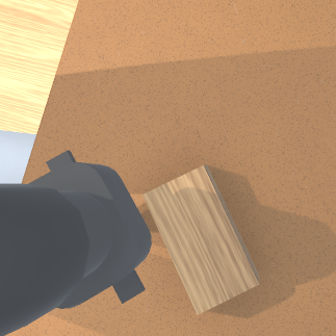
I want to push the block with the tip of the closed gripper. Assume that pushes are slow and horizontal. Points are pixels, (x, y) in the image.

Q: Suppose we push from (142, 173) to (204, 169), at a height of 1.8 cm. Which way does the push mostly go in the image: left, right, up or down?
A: right

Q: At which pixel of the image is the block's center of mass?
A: (202, 236)

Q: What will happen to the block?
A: It slides, and turns clockwise by about 15° (seen from above).
